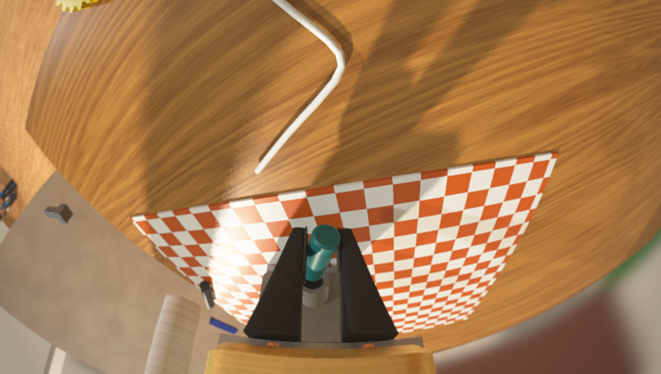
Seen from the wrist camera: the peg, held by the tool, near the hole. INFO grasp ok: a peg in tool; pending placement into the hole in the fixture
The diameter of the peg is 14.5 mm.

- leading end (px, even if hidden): (312, 271)
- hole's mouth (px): (312, 279)
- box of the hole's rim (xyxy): [301, 269, 324, 289]
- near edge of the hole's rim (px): (313, 289)
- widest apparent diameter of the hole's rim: 23 px
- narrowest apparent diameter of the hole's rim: 20 px
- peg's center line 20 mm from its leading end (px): (317, 258)
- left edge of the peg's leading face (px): (303, 271)
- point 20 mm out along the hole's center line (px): (311, 264)
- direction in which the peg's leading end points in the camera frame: [-0.21, 0.65, 0.73]
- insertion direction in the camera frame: [-0.03, 0.75, 0.66]
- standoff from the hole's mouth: 11.2 mm
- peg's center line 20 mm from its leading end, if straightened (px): (311, 254)
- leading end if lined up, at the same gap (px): (312, 271)
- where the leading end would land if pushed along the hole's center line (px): (312, 279)
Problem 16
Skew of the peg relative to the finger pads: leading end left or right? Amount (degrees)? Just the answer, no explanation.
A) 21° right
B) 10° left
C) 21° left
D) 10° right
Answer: B
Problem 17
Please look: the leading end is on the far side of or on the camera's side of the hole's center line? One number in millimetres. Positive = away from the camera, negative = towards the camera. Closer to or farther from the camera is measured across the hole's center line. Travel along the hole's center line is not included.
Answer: -0.3
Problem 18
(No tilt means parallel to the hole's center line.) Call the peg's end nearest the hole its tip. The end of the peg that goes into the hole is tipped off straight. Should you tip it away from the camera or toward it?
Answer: toward
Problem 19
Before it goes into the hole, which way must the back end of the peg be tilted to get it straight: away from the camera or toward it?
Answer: The back end must be tilted 8° away from the camera.
